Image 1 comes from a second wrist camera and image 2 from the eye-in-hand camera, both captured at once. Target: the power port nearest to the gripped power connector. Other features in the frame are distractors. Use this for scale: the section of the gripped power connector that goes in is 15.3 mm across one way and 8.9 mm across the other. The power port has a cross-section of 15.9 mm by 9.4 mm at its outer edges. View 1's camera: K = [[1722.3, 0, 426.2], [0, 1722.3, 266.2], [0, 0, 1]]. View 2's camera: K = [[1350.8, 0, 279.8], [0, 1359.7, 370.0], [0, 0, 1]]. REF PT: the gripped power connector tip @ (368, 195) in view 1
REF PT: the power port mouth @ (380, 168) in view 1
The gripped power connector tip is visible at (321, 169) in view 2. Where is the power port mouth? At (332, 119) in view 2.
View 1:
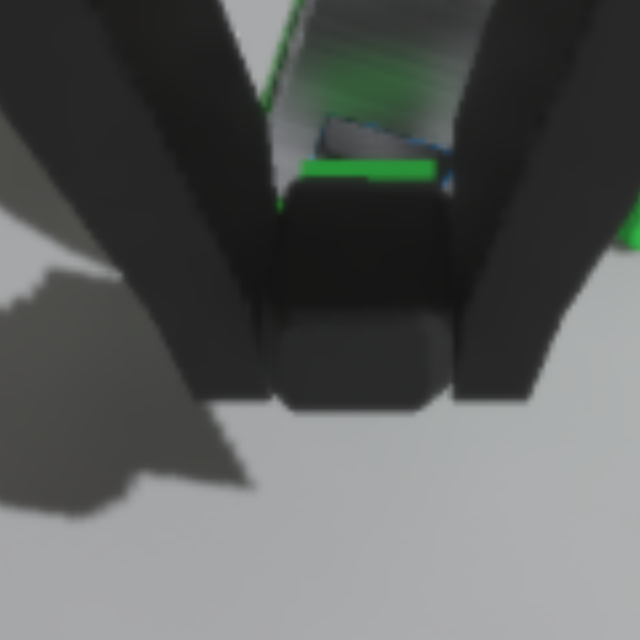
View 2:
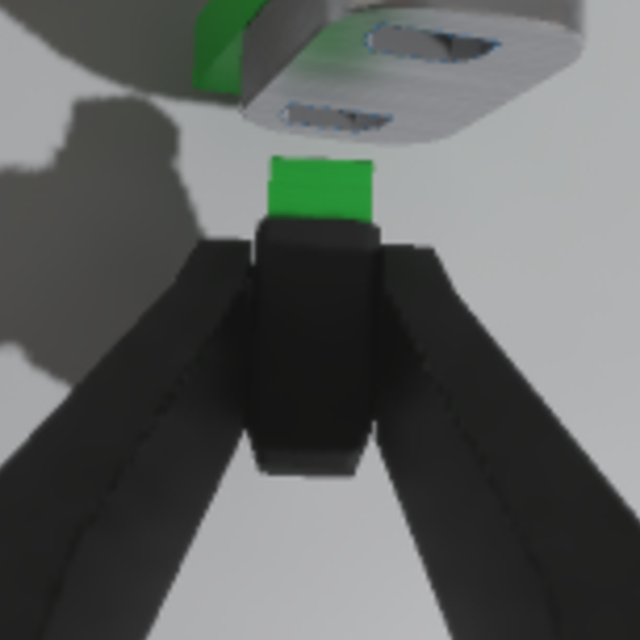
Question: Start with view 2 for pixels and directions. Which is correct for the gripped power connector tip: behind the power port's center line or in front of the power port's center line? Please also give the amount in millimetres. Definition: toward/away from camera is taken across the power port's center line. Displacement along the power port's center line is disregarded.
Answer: 0.4 mm in front
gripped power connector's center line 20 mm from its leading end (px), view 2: (315, 297)
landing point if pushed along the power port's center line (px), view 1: (369, 165)
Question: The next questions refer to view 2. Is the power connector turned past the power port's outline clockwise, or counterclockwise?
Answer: counterclockwise
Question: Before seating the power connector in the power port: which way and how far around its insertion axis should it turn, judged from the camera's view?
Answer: clockwise 18°
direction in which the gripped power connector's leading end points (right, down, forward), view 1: [0.00, -0.39, 0.92]
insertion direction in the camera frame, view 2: [0.04, -0.99, 0.10]
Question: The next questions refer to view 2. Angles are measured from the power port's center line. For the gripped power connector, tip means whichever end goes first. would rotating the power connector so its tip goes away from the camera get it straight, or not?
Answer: no
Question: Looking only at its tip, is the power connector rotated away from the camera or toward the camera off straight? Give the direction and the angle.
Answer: Away from the camera, 7°
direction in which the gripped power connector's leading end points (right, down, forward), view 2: [0.05, -0.97, 0.23]
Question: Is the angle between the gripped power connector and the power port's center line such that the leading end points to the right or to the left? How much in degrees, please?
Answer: 1° right
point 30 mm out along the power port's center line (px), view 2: (324, 315)
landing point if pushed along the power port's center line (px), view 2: (323, 118)
